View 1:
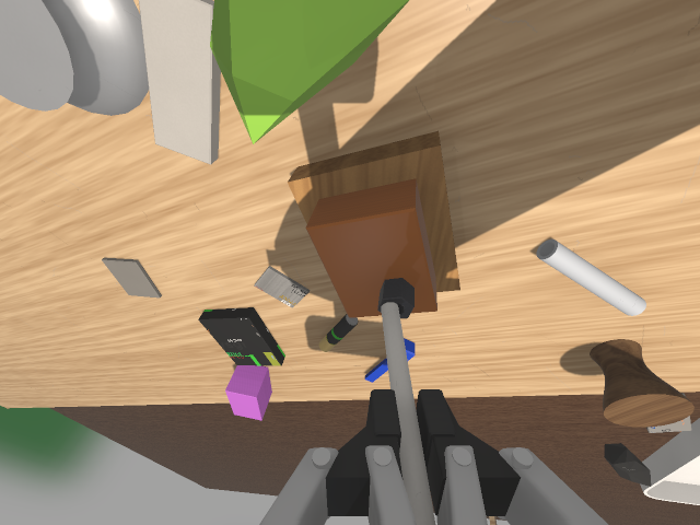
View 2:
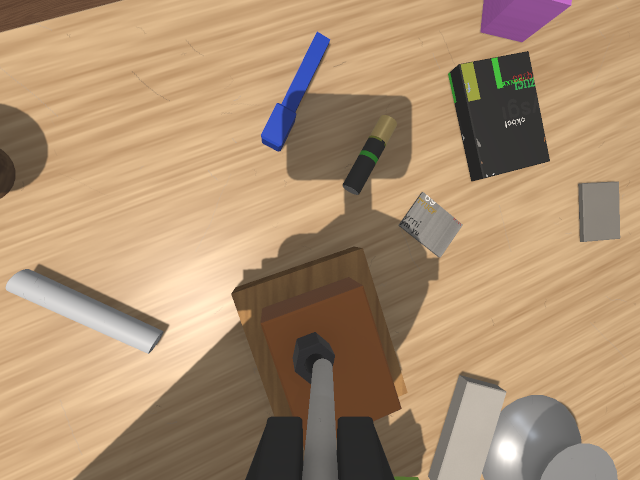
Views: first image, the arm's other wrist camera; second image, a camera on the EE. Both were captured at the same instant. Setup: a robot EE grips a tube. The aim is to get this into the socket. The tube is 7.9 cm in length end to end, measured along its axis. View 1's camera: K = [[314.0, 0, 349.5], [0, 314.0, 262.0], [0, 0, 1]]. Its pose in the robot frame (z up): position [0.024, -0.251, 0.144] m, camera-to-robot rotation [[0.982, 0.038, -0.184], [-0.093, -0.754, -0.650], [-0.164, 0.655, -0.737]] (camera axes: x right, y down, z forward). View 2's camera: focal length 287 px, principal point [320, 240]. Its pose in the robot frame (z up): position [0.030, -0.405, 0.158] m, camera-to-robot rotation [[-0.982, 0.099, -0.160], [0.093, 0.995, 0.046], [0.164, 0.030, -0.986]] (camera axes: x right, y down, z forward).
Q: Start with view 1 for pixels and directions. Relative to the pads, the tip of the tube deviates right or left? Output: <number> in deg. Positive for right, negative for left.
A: -1
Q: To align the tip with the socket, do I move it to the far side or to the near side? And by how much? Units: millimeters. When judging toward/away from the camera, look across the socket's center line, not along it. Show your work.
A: View 1: tip at [389, 307], socket at [395, 309]
View 2: tip at [322, 368], socket at [315, 363]
Let g be the gap along the axis, d the offset away from view 1's camera, and s the offset to the right in view 1
s ≈ -2.5 mm
In view 1 it looks -0.4 mm out along the axis: 0.76 g + 0.65 d + 0.01 s = -0.4
In view 2 it looks 2.3 mm out along the axis: 0.45 g - 0.86 d - 0.24 s = 2.3
Solving: g = 0.8 mm, d = -1.5 mm
=> far side, 1.5 mm
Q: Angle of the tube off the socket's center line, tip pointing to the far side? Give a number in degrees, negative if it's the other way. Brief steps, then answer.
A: If it were straight, the tube would be seen about 49° from end-on
It's seen about 51° from end-on
Its tail end leans 51 - 49 = 2° to the far side, so its tip points to the near side
=> -2
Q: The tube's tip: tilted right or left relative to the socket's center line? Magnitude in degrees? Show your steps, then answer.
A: Tip at [389, 307]
50 mm back along its center line: [408, 435]
If it were straight, that would be at [378, 432]
The difference has a component of 30.4 px right
At about 3.33 px/mm, that's 30.4 / 3.33 = 9.1 mm
Its tail end leans asin(9.1 / 50) = 10° that way, so its tip points left
=> left, 10°
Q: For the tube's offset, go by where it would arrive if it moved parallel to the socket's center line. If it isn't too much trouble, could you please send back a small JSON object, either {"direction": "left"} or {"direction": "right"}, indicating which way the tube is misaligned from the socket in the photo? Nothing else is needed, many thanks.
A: {"direction": "left"}
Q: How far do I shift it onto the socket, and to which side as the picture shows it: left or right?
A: 2.5 mm to the right
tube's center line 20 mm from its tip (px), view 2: [321, 399]
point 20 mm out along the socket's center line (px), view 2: [325, 394]
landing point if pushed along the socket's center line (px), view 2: [322, 367]
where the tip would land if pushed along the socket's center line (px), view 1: [389, 306]
